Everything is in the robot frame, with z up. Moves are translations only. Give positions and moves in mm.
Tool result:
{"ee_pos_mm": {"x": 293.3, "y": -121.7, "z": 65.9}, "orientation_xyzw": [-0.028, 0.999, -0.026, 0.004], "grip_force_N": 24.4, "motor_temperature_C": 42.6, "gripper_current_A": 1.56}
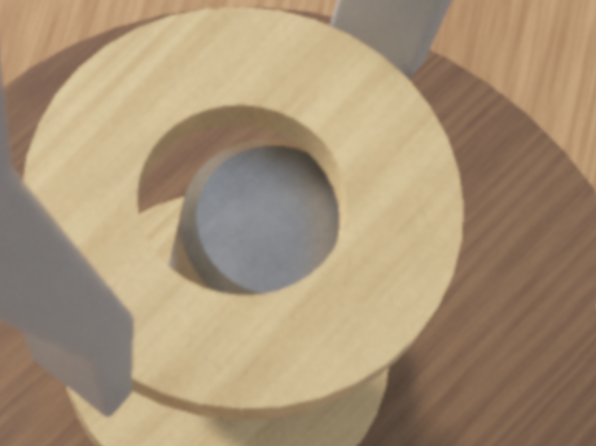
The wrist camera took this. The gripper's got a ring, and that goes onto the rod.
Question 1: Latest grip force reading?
24.4 N
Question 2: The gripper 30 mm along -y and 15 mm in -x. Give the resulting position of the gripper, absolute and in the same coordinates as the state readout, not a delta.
{"x": 278.3, "y": -151.7, "z": 65.9}
